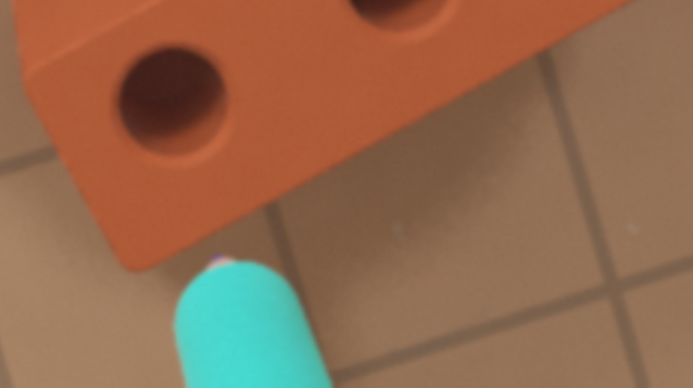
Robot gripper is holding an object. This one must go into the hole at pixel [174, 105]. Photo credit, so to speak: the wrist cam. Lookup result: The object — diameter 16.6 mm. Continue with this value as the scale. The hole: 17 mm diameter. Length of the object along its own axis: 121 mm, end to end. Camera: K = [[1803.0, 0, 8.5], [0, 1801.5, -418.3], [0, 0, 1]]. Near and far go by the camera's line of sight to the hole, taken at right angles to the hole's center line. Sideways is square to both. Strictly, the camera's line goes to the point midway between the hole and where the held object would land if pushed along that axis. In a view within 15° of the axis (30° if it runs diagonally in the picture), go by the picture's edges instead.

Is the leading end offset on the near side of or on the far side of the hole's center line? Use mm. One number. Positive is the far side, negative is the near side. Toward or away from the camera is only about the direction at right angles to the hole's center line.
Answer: 15.1
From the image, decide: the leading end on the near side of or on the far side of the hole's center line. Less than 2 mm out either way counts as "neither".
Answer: far side
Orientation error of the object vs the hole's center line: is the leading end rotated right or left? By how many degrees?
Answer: right, 1°
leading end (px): [219, 261]
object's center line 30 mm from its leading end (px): [249, 358]
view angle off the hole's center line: 19°
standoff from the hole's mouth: 22.5 mm
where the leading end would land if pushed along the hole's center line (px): [197, 201]
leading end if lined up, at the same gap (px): [194, 156]
